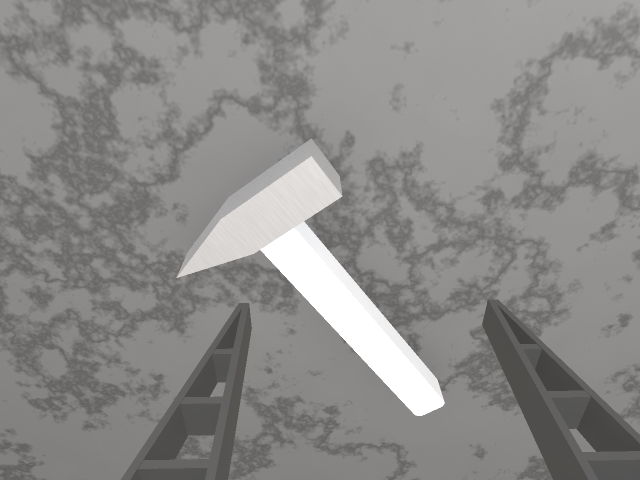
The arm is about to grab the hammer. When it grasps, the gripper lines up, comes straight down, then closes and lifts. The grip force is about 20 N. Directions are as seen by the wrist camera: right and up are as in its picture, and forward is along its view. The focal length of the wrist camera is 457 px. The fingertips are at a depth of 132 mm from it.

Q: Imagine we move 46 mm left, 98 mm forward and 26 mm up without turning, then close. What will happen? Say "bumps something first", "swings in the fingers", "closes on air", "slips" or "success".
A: success

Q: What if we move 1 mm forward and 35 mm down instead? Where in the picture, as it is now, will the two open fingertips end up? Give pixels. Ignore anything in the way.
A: (250, 437) and (483, 433)

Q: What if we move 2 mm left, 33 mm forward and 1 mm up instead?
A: (258, 297) and (447, 294)

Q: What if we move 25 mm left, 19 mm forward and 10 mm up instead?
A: (185, 274) and (390, 272)
